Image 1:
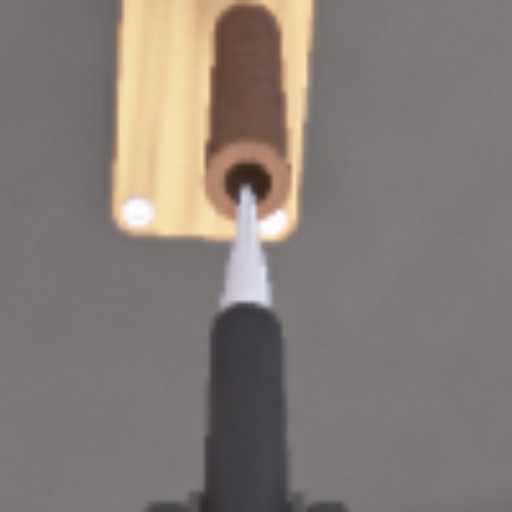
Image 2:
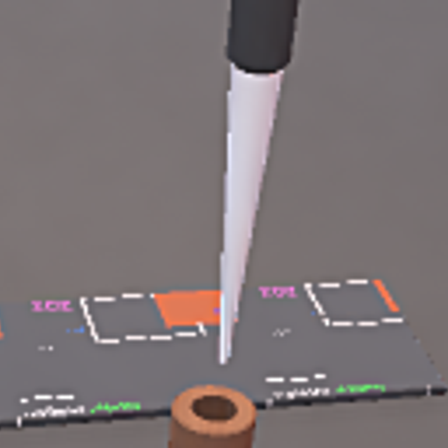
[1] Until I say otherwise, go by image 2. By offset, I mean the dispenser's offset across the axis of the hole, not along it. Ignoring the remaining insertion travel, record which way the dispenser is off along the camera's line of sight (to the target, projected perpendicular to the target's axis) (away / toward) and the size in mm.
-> Toward, 3.3 mm

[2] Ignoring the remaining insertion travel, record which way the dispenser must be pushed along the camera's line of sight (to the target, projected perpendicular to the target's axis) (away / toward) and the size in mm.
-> Away, 3.3 mm

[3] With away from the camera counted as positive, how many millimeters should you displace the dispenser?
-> 3.3 mm
